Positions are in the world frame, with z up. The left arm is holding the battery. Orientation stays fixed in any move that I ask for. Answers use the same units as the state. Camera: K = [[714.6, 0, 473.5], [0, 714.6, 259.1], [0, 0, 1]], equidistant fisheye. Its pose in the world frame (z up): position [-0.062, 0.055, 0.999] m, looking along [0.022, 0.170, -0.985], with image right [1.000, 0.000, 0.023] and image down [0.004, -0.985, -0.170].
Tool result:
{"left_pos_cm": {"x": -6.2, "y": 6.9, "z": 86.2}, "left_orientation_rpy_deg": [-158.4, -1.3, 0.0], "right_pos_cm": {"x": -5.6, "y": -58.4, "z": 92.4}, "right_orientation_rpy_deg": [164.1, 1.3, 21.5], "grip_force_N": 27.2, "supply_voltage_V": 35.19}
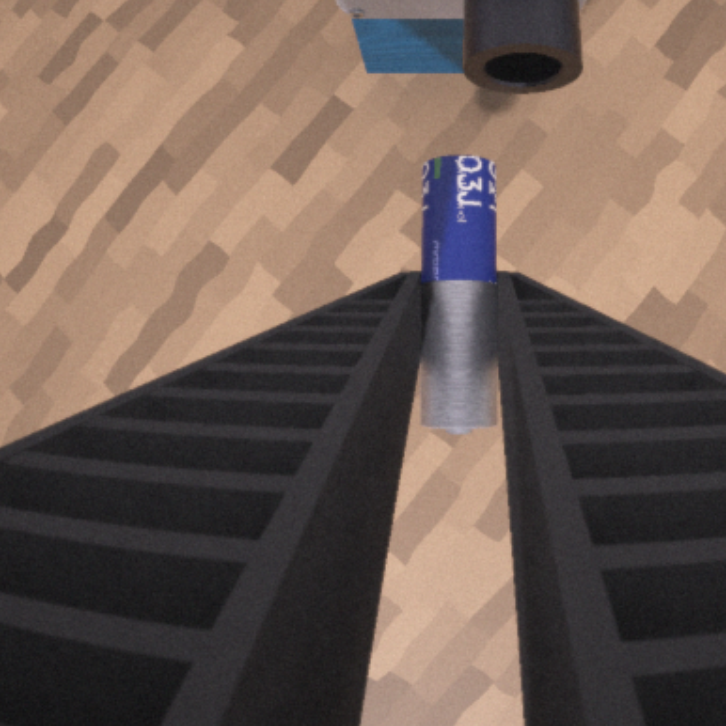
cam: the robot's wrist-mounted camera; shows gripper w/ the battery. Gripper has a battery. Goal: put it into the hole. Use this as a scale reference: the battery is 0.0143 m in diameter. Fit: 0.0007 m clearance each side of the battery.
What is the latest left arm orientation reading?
[-158.4, -1.3, 0.0]
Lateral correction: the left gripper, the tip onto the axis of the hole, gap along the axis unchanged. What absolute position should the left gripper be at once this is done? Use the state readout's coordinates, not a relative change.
{"x": -4.9, "y": 6.9, "z": 86.2}
